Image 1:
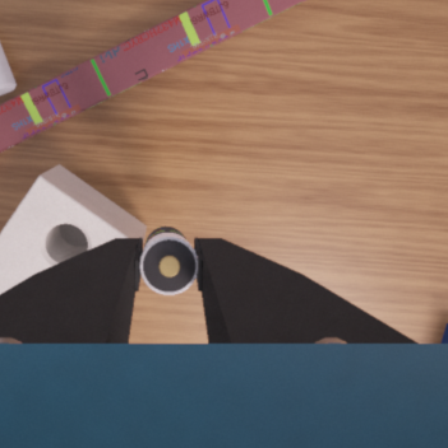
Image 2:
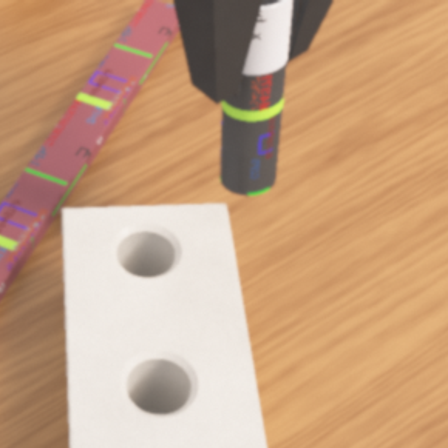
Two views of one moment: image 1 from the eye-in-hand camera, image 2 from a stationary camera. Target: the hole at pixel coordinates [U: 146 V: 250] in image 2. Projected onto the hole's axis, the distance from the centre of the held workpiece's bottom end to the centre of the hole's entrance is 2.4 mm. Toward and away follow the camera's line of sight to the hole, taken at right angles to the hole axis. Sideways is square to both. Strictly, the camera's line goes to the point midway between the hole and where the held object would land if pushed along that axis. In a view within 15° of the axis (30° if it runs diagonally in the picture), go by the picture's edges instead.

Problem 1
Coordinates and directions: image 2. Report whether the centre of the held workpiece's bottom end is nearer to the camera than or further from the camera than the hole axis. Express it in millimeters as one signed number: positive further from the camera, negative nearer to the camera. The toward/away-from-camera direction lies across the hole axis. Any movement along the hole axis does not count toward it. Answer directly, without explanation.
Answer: 26.1
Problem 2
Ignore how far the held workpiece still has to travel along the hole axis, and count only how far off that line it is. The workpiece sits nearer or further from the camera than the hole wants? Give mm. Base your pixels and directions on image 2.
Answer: Further, 26.1 mm.
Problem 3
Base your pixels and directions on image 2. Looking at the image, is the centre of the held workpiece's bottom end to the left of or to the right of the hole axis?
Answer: right
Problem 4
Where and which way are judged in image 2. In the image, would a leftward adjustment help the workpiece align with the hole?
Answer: Yes
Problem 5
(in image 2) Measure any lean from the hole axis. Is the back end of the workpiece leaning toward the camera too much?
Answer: No
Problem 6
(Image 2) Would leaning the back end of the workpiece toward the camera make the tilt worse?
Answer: No
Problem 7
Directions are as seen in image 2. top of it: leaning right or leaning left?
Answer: left
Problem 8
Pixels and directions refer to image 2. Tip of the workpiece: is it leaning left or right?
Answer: Right.
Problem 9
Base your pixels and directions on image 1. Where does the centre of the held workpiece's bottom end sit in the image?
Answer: [166, 247]
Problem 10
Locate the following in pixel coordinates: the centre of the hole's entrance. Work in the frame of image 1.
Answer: [65, 245]
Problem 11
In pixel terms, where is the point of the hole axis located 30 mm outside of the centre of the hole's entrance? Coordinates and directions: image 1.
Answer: [45, 273]
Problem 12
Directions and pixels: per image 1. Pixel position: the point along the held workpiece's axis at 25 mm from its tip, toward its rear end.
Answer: [167, 255]
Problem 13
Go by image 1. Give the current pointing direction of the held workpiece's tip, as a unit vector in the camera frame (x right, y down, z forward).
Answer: [-0.02, -0.06, 1.00]
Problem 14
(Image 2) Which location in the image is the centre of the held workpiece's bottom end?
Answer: [247, 179]
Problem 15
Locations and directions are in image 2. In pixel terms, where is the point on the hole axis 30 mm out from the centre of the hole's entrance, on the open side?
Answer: [154, 162]
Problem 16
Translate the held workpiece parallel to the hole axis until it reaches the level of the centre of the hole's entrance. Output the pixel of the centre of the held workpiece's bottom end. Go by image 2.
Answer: [246, 185]
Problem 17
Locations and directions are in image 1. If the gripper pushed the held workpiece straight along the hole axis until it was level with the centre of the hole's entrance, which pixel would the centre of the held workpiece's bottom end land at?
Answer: [166, 245]
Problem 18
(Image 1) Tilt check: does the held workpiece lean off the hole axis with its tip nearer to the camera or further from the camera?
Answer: further
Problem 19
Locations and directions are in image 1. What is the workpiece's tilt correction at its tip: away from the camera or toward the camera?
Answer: The tip needs 10° toward the camera.
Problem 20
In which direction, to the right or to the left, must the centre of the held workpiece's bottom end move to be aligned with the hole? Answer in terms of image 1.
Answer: left
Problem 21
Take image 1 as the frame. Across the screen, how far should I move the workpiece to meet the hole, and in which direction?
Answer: 32.0 mm to the left
